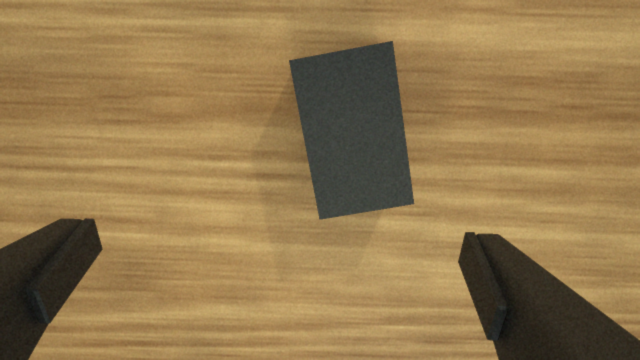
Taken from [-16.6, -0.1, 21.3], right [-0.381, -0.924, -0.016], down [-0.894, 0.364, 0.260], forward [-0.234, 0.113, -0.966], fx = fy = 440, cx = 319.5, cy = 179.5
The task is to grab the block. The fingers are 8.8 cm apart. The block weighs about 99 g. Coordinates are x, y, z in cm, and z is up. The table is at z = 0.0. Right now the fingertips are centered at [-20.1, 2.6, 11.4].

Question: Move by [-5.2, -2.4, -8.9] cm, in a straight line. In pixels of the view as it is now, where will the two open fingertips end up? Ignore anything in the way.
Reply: [297, 240] and [488, 247]

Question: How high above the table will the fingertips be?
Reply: 2.4 cm

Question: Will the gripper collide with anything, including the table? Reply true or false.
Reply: false

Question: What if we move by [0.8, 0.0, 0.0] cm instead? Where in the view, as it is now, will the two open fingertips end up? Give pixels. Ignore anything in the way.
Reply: [83, 206] and [451, 219]

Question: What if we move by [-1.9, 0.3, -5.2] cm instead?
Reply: [187, 226] and [425, 235]
